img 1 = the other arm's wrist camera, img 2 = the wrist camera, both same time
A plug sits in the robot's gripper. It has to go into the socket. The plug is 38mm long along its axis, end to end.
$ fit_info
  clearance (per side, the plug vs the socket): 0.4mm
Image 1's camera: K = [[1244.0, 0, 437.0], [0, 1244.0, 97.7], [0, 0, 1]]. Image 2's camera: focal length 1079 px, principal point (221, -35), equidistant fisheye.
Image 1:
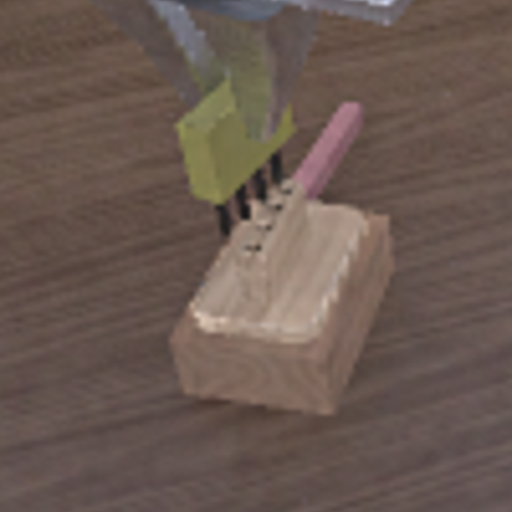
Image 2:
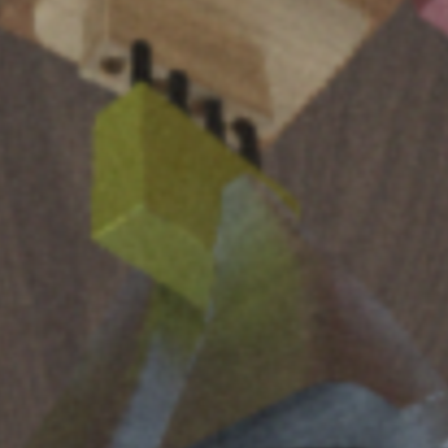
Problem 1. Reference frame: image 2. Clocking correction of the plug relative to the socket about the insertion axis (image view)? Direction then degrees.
CCW 14 deg
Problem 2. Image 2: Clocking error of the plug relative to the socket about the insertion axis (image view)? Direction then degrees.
CW 14 deg
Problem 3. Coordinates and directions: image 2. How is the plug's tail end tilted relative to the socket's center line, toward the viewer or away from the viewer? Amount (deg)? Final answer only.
0 degrees
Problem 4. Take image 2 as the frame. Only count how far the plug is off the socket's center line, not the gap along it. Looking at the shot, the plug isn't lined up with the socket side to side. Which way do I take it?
Left
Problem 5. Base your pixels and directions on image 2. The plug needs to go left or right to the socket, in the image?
Left
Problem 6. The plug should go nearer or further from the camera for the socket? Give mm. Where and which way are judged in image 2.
Further, 3 mm.
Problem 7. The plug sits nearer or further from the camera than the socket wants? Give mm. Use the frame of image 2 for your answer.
Nearer, 3 mm.
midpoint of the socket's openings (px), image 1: (269, 216)
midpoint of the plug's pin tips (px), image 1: (254, 208)
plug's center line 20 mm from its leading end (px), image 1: (242, 148)
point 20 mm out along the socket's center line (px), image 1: (258, 157)
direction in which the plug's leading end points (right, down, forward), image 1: [0.07, 0.82, 0.56]
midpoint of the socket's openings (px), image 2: (179, 98)
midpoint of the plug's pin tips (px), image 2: (195, 90)
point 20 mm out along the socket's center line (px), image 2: (184, 189)
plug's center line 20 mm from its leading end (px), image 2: (202, 183)
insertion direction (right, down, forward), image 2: [-0.06, -0.56, 0.83]
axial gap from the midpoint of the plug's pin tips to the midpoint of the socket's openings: 2 mm
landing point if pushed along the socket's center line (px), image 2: (195, 81)
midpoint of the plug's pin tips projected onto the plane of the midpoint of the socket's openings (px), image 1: (255, 214)
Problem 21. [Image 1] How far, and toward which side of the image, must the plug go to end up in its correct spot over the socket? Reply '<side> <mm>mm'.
right 4mm
